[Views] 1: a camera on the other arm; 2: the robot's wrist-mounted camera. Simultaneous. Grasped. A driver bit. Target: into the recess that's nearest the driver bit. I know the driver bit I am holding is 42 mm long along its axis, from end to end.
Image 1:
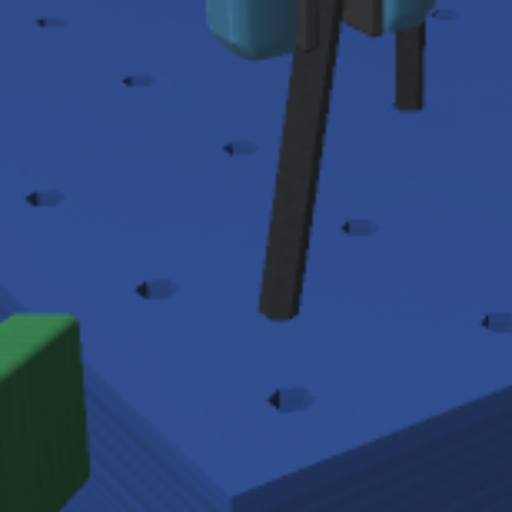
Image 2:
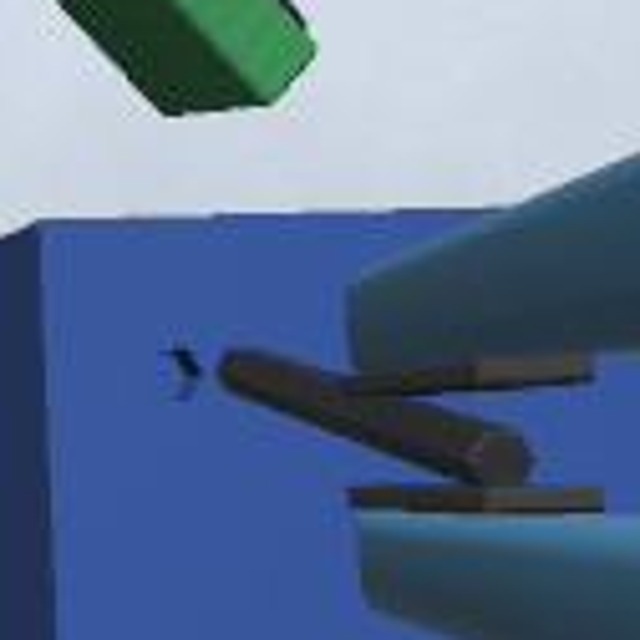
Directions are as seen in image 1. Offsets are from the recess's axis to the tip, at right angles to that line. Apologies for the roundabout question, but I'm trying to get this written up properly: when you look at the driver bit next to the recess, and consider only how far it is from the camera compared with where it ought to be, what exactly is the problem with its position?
It's too far from the camera
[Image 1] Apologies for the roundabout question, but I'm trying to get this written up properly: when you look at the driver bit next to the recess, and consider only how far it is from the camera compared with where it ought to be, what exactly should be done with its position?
Move it closer to the camera
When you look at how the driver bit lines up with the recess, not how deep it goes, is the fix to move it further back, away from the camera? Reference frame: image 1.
No
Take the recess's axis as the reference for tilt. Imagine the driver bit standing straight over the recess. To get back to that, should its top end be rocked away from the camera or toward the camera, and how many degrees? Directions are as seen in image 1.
Toward the camera, 4.3 degrees.
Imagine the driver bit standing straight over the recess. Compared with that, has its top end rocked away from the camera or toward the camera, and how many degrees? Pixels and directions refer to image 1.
Away from the camera, 4.3 degrees.
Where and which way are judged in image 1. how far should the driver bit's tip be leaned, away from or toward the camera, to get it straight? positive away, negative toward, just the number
+4.3°
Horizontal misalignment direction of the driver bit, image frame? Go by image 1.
left
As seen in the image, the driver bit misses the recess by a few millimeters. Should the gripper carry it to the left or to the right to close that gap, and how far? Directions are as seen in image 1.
To the right, 1.1 mm
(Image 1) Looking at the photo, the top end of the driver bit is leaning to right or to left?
right
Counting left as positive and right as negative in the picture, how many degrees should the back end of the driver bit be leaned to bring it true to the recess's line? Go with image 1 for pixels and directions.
8.2°
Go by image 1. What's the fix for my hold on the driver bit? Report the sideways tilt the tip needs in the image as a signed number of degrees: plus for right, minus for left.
8.2°
